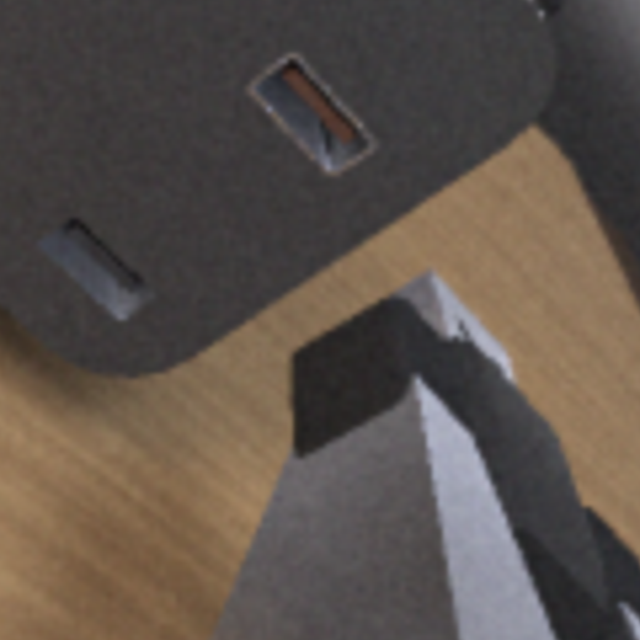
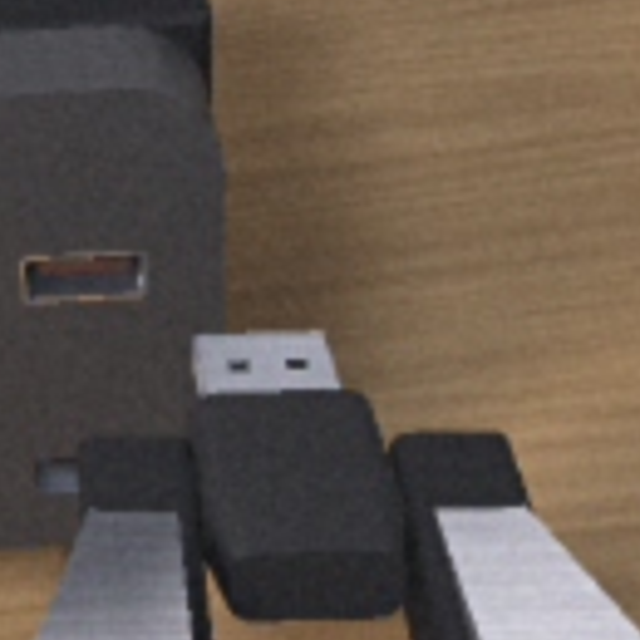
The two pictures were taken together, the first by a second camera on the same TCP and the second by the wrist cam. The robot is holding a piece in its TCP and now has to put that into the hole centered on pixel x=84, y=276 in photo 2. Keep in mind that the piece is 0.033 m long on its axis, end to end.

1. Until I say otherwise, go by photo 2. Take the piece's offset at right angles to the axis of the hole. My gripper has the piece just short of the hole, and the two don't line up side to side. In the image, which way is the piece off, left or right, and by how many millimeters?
Right, 15.7 mm
